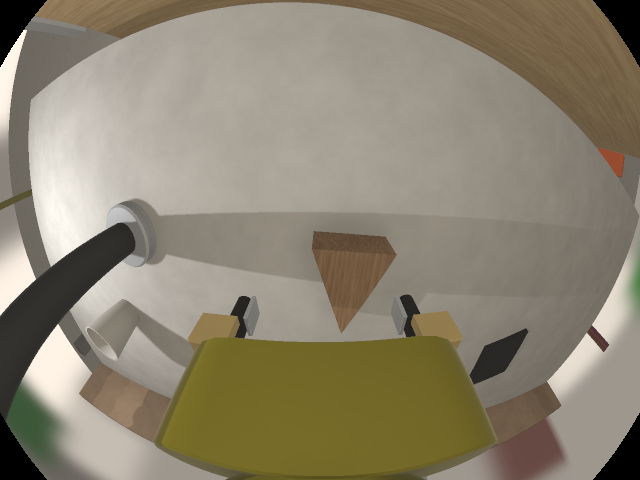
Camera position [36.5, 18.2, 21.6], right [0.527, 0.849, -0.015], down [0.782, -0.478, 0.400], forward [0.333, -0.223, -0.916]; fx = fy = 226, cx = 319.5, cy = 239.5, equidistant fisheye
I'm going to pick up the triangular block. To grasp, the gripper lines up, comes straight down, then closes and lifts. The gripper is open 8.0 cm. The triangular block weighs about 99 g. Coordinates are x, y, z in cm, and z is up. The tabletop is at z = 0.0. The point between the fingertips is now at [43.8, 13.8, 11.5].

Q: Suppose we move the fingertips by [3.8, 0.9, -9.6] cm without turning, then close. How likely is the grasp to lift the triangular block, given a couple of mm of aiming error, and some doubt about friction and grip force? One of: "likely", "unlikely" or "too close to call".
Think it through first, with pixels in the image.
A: Open fingertips: [311, 265] and [389, 264]
Their height above the table: 2.0 cm
Way in: clear.
The fingers overlap it by 2.3 cm from their tips.
Width at the pads: 6.1 cm
Once gripped, the pads press on it about 20° from head-on.
Weight: about 99 g
Center of mass: [348, 272], 0.8 cm horizontally from the middle of where it's gripped
The pads can hold that.
Answer: likely

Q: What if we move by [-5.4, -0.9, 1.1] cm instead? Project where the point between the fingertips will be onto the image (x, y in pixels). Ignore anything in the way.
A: [247, 250]

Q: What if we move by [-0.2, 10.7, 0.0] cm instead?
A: [485, 214]
